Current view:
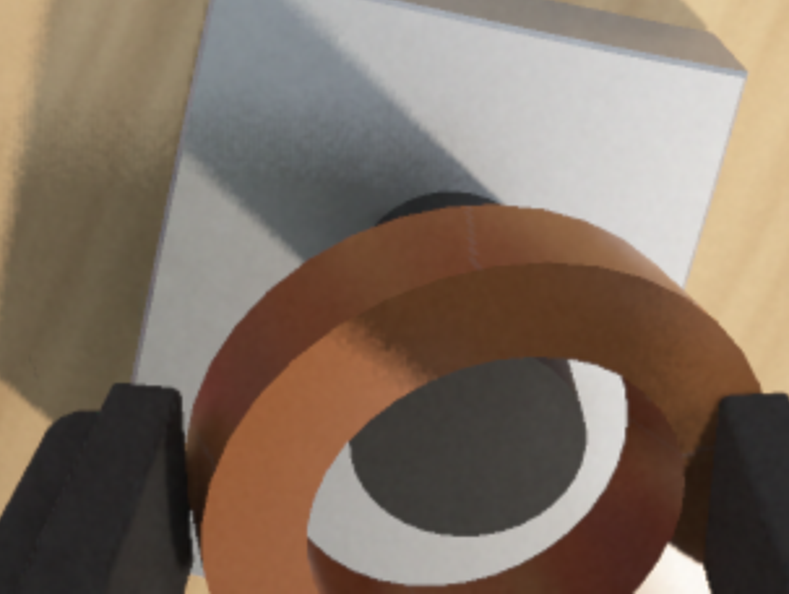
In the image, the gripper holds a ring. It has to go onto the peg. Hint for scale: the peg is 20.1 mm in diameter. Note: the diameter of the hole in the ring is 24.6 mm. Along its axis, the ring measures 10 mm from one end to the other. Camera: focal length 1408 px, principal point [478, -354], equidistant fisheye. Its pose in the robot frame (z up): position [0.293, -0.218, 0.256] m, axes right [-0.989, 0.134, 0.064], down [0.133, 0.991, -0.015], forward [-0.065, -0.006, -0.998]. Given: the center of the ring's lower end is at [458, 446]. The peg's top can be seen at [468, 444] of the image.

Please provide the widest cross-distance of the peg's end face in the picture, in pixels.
237 px
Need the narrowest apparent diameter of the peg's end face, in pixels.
191 px
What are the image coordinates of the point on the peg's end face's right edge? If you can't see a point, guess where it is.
[586, 431]
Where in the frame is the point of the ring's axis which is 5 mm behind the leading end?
[479, 483]
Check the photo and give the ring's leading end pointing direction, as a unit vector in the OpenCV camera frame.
[-0.28, 0.01, 0.96]
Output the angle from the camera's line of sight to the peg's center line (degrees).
32 degrees
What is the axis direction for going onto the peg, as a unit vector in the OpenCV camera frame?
[-0.06, 0.01, 1.00]
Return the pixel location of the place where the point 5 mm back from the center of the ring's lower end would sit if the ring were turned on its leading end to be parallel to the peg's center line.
[462, 484]
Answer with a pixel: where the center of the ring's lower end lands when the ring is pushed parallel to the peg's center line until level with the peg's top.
[445, 318]
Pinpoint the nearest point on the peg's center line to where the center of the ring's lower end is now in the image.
[485, 584]
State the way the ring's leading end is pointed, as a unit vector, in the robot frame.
[0.22, -0.03, -0.97]
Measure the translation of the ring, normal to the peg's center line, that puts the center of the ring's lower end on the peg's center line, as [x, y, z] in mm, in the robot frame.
[-0.1, 12.6, 0.0]
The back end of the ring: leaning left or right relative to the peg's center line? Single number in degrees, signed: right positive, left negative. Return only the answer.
13
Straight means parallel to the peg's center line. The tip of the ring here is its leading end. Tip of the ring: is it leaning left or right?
Left.
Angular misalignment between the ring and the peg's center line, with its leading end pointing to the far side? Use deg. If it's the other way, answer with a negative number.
-1
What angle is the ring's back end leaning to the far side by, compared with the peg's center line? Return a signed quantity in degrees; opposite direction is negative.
1
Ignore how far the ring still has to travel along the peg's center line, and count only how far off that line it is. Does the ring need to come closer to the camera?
No.
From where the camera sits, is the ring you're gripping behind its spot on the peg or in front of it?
In front
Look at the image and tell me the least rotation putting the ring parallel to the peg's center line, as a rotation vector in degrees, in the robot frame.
[2, 13, 0]
